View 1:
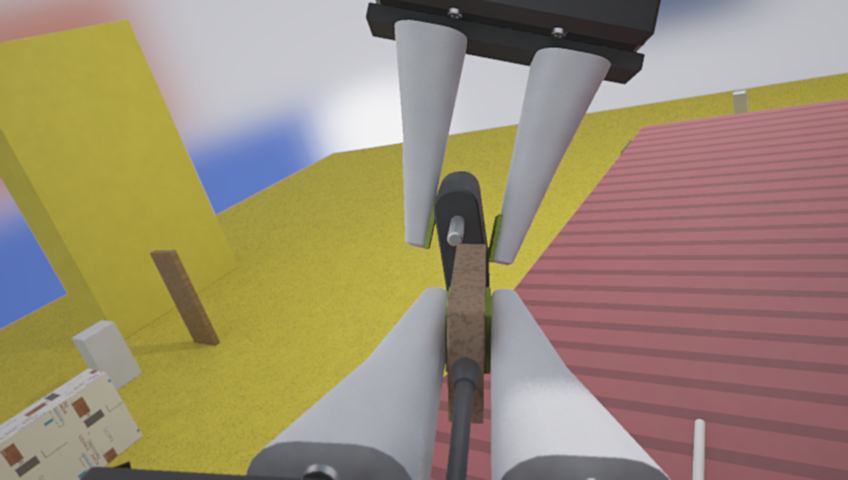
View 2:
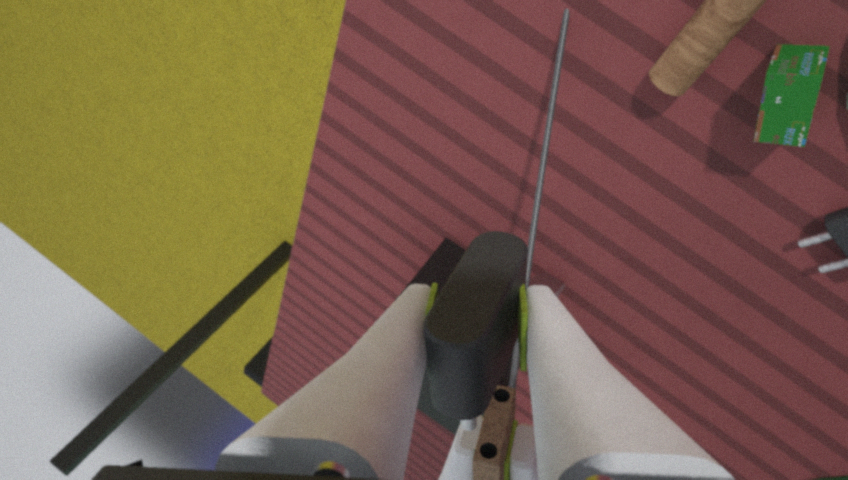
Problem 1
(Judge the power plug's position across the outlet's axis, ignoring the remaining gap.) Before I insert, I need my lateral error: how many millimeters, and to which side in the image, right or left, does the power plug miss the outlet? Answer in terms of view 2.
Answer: 4.0 mm, left
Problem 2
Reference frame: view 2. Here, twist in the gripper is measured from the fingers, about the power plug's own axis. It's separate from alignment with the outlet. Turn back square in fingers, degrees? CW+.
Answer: -19.3°
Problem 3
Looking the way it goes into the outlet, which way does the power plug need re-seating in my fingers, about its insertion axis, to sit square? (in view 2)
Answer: Counterclockwise
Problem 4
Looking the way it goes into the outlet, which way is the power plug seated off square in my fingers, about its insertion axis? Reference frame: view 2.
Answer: Clockwise
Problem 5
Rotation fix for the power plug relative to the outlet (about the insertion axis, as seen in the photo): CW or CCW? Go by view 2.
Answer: CCW
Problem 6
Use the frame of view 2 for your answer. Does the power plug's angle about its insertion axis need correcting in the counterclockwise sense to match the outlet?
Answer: Yes.
